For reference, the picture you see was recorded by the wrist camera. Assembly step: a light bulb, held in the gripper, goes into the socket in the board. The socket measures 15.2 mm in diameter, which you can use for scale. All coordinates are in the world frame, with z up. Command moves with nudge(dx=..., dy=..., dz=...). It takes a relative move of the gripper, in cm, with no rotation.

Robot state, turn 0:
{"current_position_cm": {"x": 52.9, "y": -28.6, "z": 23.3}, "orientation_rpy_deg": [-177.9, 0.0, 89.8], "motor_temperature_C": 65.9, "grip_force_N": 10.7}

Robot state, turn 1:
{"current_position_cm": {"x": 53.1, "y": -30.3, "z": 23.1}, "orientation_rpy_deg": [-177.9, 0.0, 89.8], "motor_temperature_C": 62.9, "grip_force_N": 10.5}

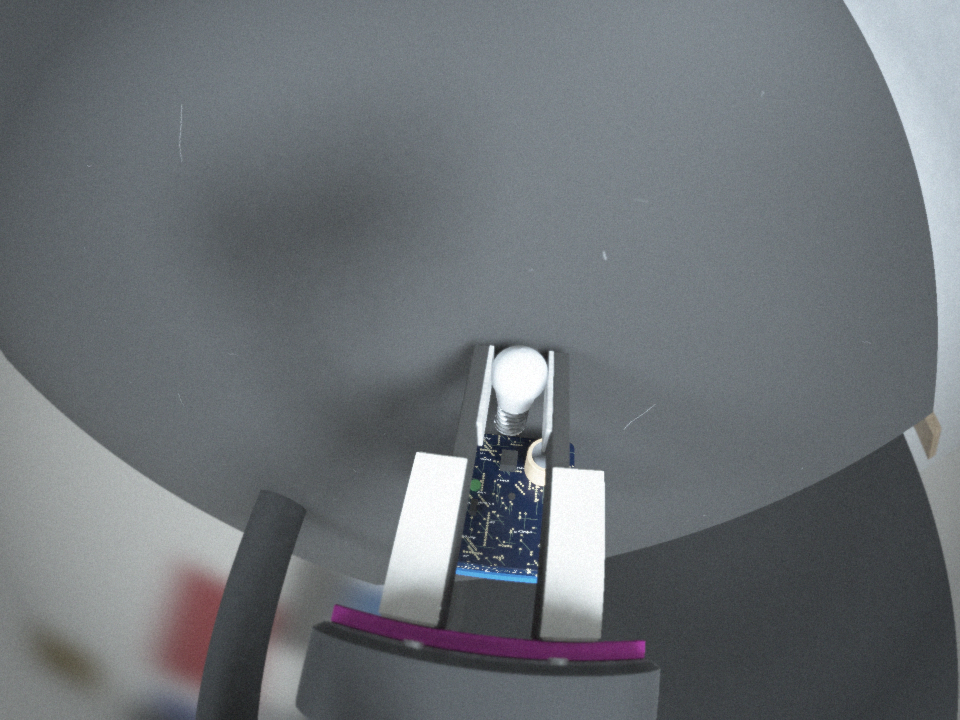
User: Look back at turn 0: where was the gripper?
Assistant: {"x": 52.9, "y": -28.6, "z": 23.3}

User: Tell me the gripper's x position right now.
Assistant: 53.1
